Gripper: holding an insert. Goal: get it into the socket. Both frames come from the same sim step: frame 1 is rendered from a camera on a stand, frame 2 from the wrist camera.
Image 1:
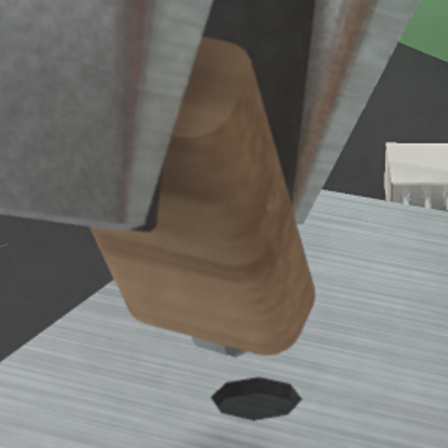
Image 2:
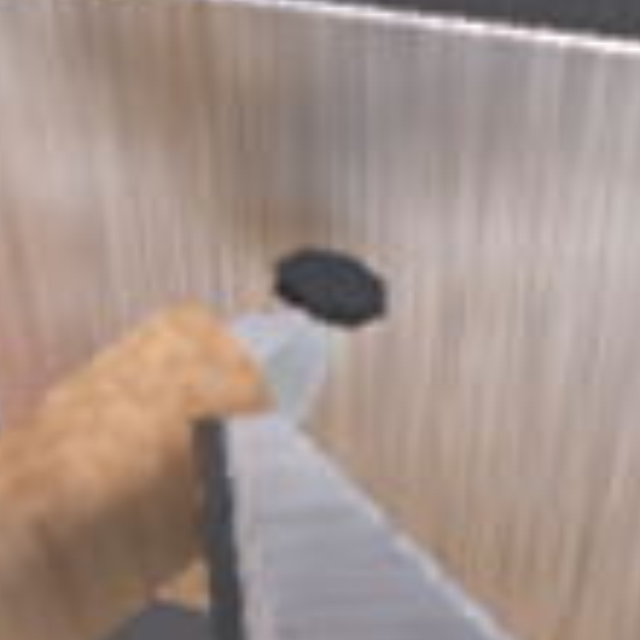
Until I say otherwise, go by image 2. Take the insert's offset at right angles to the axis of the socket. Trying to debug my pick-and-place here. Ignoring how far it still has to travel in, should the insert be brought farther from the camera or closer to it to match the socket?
Farther
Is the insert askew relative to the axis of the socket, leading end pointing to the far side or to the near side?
Near side
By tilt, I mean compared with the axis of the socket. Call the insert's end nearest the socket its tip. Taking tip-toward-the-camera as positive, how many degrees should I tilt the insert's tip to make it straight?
-12 degrees
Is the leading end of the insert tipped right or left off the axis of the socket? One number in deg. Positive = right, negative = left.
32
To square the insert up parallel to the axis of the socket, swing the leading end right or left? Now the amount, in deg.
Left, 32°
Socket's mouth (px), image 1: [256, 398]
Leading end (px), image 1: [235, 338]
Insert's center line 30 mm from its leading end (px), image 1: [181, 192]
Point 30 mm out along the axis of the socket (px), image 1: [256, 163]
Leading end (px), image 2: [312, 333]
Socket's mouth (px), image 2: [329, 289]
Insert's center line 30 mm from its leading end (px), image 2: [33, 550]
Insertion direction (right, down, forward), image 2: [0.34, -0.67, 0.66]
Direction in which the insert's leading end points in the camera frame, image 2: [0.79, -0.53, 0.31]
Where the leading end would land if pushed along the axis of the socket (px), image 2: [331, 268]
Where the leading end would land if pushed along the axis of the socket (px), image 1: [236, 393]
